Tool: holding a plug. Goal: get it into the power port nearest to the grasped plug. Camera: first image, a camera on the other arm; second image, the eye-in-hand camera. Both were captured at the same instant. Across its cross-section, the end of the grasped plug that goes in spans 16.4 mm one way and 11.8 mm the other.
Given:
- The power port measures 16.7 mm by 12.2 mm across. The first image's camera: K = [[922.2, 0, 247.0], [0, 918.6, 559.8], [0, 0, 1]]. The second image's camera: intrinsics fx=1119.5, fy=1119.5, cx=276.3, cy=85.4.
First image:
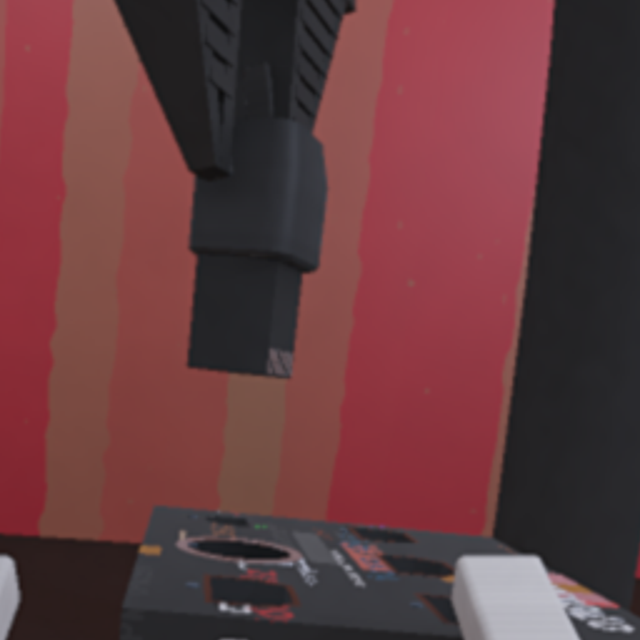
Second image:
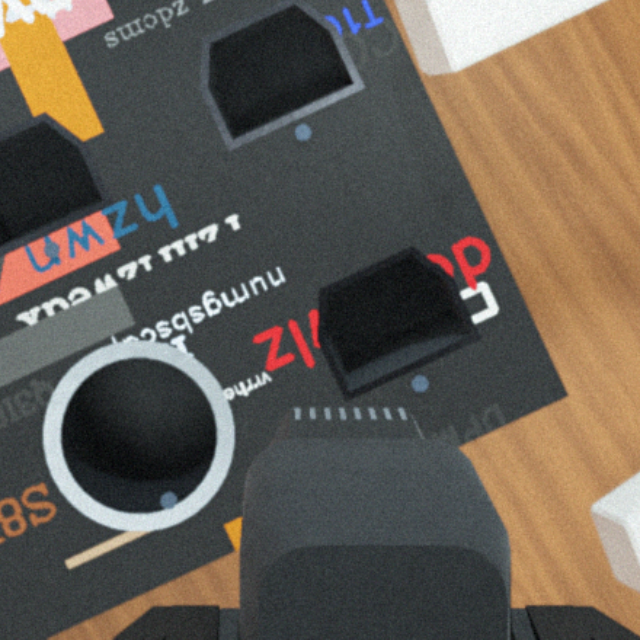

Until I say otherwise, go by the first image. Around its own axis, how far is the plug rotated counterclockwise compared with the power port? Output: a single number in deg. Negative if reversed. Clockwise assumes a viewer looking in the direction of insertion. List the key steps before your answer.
Across its tip, its midline runs from (208, 370) to (279, 377)
Matched to the power port, that would run from (205, 370) to (281, 378)
So it's rolled about 25° clockwise
So: -25
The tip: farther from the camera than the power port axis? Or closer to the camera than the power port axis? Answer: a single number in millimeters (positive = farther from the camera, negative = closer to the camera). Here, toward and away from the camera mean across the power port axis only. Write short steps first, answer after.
The first image: tip at (243, 374), power port at (250, 591)
The second image: tip at (348, 468), power port at (389, 318)
Let g be the gap along the axis, d the offset away from the first image's camera, and s the offset to the right in the first image
s ≈ -4.6 mm
In the first image it looks 33.5 mm out along the axis: 0.97 g + 0.22 d = 33.5
In the second image it looks -9.9 mm across the axis (right is positive): -1.0 d + 0.08 s = -9.9
Solving: g = 32.4 mm, d = 9.5 mm
So: 9.5
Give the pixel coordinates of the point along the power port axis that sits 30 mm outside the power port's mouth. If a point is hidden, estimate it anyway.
(272, 392)
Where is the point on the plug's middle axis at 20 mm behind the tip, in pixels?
(257, 240)
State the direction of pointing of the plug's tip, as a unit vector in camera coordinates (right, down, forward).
[-0.10, 0.98, 0.19]
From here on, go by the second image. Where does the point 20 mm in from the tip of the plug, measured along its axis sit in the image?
(364, 556)
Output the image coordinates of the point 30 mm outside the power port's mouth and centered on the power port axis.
(420, 382)
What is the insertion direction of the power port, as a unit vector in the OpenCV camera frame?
[0.00, 0.00, 1.00]
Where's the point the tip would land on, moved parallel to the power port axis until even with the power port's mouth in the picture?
(331, 380)
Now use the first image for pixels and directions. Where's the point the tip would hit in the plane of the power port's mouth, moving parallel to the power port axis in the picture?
(222, 575)
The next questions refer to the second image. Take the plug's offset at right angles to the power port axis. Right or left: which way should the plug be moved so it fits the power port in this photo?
right
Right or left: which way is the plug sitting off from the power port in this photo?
left
